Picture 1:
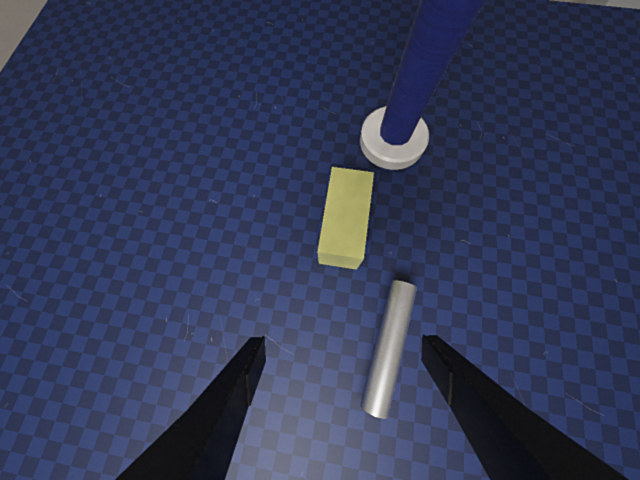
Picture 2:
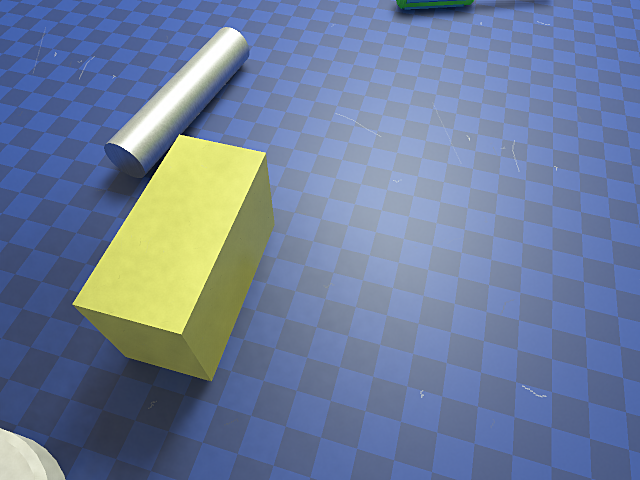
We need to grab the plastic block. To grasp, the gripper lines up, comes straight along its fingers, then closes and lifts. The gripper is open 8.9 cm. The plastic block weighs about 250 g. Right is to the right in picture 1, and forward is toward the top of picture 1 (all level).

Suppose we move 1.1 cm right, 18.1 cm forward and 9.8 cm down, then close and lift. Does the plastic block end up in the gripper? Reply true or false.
false

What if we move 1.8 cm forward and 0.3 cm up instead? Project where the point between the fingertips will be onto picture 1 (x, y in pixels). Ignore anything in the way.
[342, 315]

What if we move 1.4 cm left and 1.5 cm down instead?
[319, 345]

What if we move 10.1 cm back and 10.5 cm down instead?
[337, 459]

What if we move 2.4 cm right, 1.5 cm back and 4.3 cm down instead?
[372, 362]
